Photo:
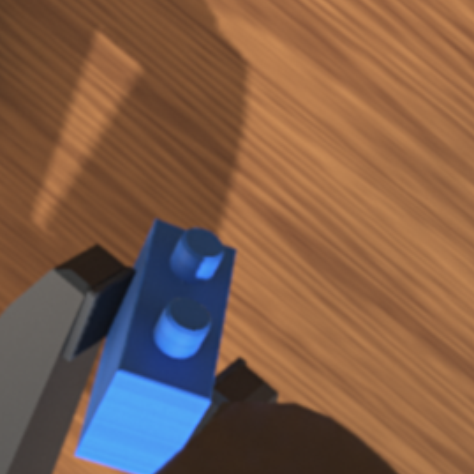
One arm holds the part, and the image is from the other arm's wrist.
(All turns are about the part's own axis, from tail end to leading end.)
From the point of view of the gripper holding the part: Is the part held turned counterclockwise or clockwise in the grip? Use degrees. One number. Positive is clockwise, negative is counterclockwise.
30
